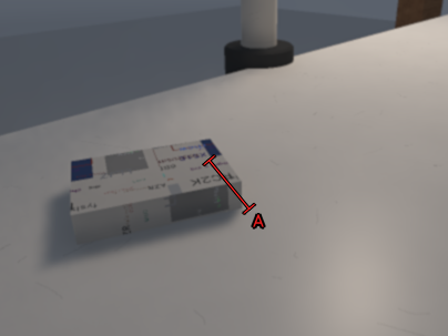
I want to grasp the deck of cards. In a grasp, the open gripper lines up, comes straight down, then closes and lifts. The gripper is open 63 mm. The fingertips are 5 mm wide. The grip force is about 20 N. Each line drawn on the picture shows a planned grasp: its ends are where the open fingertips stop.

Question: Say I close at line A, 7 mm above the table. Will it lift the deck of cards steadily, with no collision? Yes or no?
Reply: No
